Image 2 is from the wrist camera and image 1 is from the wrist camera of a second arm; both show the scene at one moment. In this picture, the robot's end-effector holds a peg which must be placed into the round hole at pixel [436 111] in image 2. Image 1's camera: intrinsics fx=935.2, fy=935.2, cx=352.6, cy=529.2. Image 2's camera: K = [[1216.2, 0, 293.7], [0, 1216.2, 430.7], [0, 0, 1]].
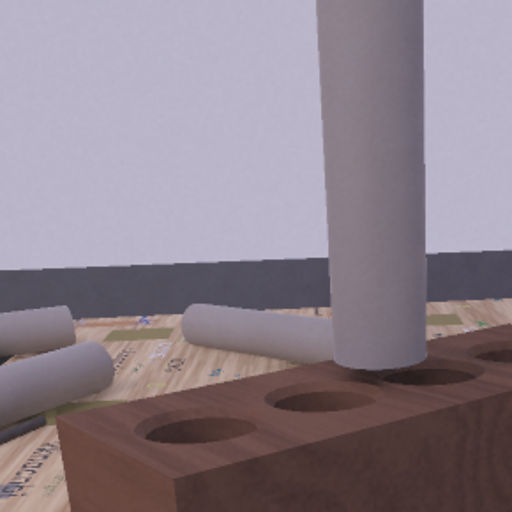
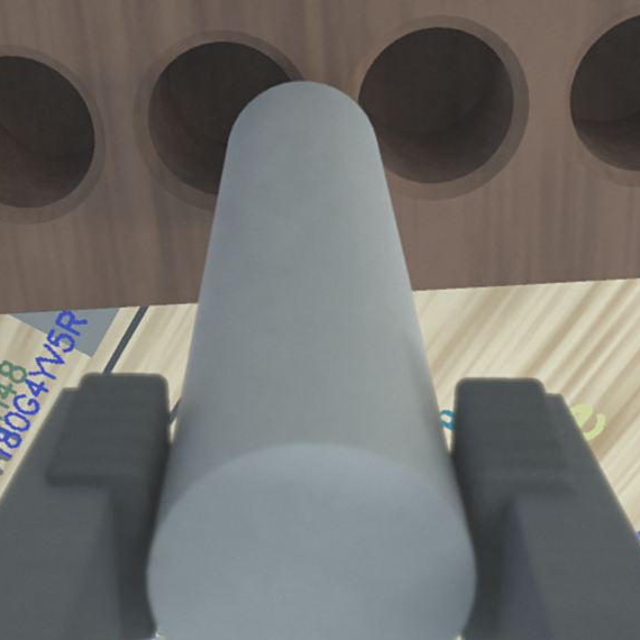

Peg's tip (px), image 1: [380, 357]
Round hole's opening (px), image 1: [324, 395]
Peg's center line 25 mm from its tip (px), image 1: [376, 245]
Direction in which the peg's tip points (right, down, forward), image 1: [0.04, 0.91, 0.41]
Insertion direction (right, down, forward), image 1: [0.04, 0.92, 0.39]
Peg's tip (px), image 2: [302, 158]
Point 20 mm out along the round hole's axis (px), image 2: [449, 150]
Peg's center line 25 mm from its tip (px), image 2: [303, 212]
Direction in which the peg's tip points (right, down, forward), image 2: [0.00, -0.47, 0.88]
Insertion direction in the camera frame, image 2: [0.02, -0.49, 0.87]
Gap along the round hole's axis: 4.5 mm
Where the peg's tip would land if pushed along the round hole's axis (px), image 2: [302, 149]
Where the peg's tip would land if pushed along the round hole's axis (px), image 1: [380, 376]
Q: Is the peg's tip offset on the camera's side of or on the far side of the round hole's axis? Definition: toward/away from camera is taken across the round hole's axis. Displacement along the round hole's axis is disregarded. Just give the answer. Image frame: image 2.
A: Far side
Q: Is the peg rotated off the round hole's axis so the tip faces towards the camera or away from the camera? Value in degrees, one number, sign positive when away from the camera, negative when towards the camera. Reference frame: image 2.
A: +1
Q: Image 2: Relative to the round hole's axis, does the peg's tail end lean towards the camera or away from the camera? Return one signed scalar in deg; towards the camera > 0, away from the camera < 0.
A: +1
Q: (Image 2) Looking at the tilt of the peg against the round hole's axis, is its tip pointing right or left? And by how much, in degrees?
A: 1° left
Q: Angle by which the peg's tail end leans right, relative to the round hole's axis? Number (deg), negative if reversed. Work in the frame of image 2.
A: +1
